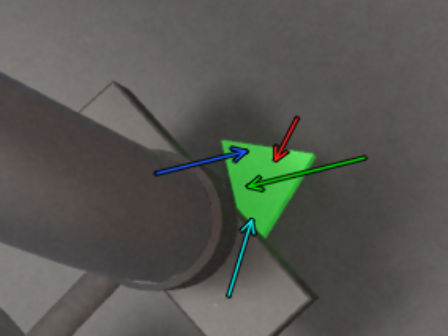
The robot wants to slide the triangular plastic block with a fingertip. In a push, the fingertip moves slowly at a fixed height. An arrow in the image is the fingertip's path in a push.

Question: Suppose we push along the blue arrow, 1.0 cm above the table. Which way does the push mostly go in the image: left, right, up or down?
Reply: right

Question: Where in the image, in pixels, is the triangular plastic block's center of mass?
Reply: (263, 184)

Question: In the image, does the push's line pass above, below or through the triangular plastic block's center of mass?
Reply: Above it

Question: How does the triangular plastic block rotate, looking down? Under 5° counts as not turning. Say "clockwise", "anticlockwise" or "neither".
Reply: clockwise
